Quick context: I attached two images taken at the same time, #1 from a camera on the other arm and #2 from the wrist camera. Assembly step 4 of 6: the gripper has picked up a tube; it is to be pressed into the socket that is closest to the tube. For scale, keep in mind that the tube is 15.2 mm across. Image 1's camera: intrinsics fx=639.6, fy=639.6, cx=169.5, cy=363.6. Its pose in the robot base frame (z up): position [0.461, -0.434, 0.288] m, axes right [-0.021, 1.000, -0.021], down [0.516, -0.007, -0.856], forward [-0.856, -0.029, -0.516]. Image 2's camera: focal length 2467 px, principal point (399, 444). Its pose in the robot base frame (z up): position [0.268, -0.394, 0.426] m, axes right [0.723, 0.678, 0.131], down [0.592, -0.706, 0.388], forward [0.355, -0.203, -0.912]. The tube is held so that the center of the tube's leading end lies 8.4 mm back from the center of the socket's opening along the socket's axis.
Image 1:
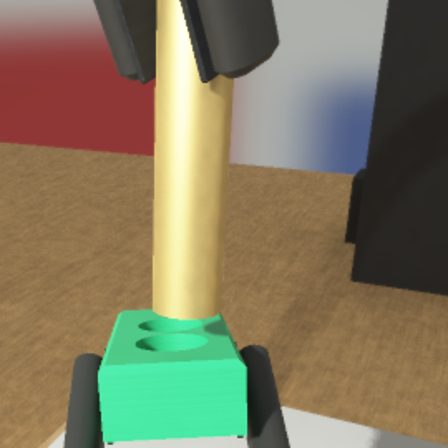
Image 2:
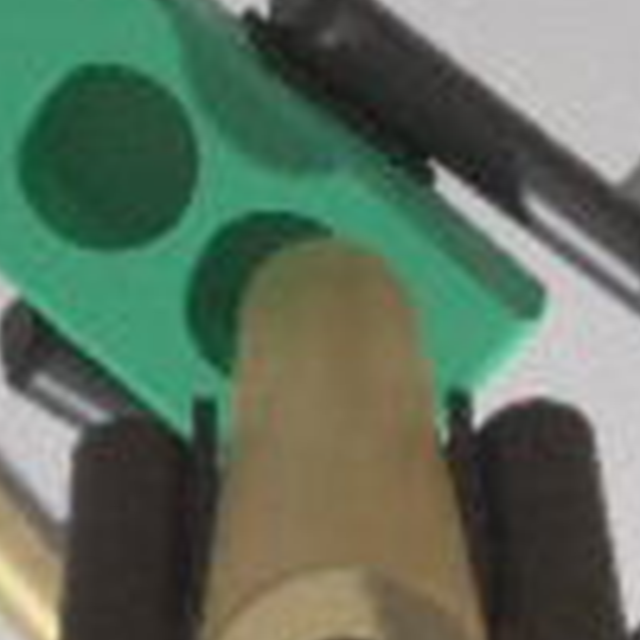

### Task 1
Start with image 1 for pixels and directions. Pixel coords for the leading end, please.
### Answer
(186, 309)
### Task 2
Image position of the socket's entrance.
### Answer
(171, 342)
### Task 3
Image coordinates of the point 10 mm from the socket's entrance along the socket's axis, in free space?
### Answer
(169, 299)
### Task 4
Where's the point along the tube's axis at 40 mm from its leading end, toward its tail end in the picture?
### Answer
(193, 115)
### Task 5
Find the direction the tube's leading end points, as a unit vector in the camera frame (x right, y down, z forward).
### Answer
[-0.02, 0.93, 0.37]
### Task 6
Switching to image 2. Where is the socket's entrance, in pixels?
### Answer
(275, 303)
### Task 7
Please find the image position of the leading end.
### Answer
(328, 323)
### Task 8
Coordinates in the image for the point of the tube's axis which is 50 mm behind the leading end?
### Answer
(335, 477)
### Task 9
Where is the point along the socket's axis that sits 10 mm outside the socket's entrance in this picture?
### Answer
(258, 324)
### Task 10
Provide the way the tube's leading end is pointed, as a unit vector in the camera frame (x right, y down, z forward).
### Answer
[-0.04, -0.26, 0.97]
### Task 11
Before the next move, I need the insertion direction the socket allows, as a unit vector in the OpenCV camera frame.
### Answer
[0.09, -0.24, 0.97]
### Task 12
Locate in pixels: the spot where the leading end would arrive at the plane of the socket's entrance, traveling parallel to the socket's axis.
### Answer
(339, 305)
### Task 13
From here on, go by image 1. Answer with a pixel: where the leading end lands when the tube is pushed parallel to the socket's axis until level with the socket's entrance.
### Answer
(188, 345)
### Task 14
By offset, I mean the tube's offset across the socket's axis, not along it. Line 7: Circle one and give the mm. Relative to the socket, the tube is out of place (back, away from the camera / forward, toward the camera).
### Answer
Forward, toward the camera, 4 mm
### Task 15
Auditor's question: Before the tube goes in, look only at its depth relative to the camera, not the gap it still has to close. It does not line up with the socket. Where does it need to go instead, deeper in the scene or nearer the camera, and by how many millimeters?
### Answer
Deeper in the scene, 4 mm
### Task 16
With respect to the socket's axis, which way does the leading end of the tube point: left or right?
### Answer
left
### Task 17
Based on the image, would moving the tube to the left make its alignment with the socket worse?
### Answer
No
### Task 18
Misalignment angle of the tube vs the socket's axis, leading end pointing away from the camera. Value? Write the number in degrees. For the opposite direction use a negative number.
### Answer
6
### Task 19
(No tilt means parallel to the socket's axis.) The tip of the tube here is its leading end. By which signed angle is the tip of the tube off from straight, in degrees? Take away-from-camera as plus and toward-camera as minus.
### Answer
+6°
